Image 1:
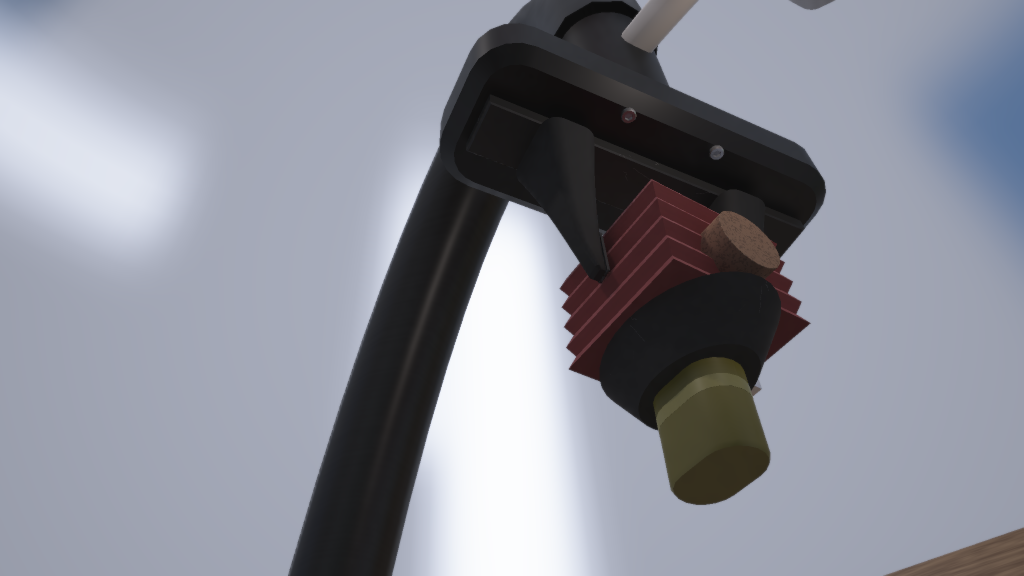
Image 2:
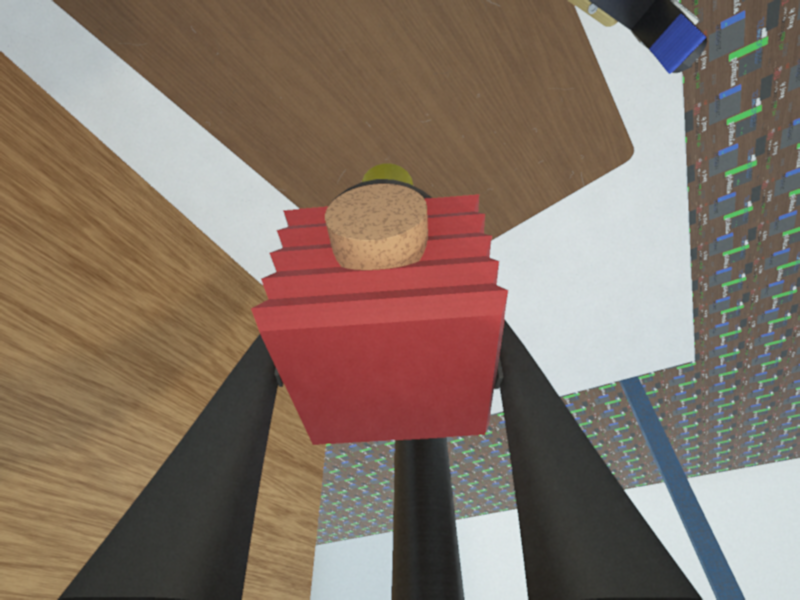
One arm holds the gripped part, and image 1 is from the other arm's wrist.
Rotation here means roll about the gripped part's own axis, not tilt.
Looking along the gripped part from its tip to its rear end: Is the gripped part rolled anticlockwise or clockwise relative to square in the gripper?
Clockwise
